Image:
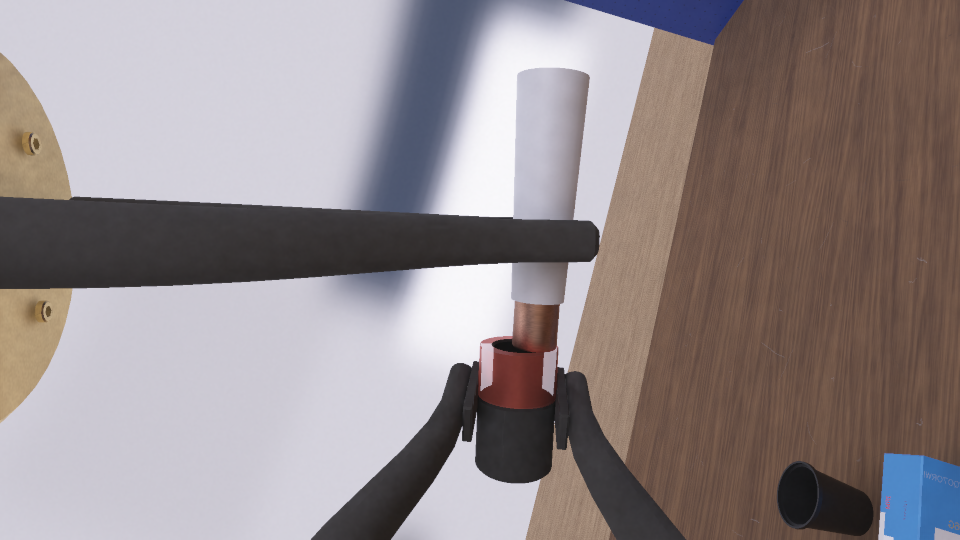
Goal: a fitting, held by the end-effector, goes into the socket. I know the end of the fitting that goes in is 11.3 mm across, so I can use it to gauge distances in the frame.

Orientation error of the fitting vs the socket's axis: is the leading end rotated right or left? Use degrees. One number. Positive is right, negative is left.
-1
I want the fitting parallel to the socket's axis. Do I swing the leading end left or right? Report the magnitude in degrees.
Right, 1°
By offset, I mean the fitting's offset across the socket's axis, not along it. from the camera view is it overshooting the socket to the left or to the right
to the right
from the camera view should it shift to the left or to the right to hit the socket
to the left
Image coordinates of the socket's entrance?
(519, 345)
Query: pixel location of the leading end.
(534, 346)
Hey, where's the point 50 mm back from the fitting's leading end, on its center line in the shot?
(548, 146)
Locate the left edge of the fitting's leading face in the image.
(512, 344)
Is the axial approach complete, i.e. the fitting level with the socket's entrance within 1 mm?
Yes
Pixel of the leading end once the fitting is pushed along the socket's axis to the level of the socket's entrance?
(534, 347)
